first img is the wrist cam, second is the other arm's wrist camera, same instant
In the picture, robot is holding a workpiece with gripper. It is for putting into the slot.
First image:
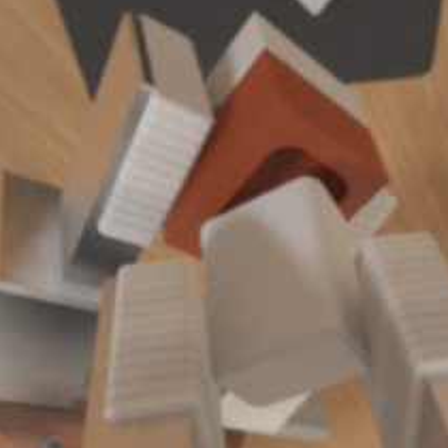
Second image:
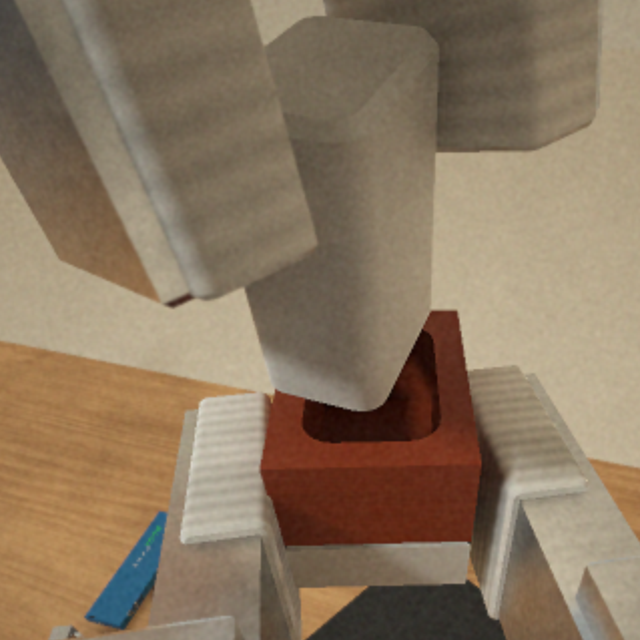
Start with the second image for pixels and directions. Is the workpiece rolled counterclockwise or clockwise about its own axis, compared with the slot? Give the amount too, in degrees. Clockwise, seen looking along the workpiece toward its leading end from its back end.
clockwise, 21°
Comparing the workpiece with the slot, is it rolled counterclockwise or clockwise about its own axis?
clockwise
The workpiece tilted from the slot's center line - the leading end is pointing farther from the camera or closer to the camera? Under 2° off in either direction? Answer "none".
farther
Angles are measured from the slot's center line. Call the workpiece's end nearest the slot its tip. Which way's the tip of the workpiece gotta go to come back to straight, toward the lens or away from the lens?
Toward
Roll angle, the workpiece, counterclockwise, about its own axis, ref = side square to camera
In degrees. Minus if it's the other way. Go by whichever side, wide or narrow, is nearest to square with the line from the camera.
-26
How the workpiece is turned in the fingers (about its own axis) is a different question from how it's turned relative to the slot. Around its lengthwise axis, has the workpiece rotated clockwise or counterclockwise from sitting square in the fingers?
counterclockwise
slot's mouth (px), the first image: (276, 212)
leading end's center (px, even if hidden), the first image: (273, 223)
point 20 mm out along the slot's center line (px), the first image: (299, 308)
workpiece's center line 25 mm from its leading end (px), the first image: (291, 362)
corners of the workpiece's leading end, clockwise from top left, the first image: (203, 224), (309, 174), (341, 222), (243, 264)
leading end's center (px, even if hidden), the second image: (354, 348)
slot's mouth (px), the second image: (372, 378)
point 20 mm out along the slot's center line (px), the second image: (360, 202)
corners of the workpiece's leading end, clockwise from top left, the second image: (339, 292), (425, 310), (372, 414), (275, 389)
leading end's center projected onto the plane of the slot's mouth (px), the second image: (357, 376)
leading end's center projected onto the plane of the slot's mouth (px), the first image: (269, 205)
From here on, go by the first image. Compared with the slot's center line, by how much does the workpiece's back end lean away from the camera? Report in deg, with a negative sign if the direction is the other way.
4
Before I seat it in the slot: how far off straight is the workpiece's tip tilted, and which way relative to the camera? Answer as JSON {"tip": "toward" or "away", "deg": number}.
{"tip": "toward", "deg": 4}
